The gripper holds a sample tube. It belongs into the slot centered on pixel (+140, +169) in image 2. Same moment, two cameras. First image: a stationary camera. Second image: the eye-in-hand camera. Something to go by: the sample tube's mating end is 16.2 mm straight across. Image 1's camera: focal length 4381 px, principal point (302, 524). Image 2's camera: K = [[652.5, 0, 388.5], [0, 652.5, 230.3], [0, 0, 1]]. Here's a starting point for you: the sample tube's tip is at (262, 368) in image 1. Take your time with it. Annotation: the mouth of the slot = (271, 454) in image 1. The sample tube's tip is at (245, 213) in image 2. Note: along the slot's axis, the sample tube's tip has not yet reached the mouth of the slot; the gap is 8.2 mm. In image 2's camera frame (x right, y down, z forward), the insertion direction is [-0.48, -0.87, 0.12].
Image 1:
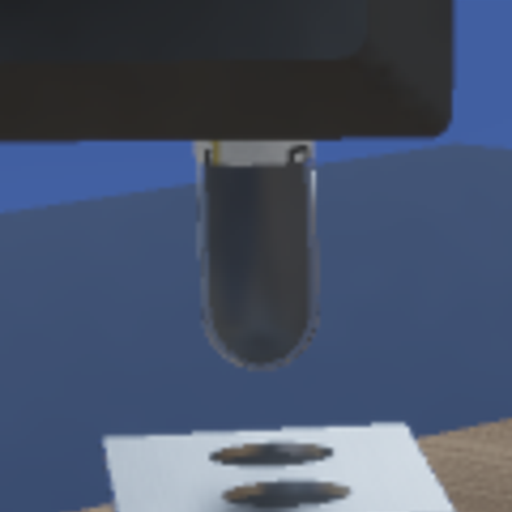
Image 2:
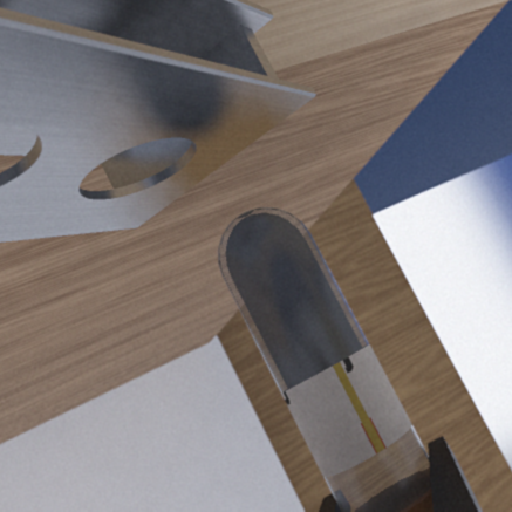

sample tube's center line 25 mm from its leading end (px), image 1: (256, 187)
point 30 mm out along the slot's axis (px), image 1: (263, 231)
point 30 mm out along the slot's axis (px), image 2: (235, 359)
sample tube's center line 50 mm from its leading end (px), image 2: (386, 485)
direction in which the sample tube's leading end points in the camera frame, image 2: [-0.48, -0.87, 0.12]
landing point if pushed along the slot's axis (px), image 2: (224, 172)
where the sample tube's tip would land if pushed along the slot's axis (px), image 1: (264, 426)
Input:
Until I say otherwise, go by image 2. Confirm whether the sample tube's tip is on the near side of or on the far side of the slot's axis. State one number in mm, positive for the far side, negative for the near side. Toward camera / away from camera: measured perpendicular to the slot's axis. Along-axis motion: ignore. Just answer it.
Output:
17
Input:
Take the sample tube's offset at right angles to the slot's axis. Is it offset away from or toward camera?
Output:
Away
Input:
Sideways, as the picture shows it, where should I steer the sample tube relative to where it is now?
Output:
Further left
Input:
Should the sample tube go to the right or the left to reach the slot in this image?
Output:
The left
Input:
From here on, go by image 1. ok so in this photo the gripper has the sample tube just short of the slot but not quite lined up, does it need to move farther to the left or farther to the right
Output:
farther to the right
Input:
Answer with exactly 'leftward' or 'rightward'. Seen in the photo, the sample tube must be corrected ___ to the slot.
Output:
rightward
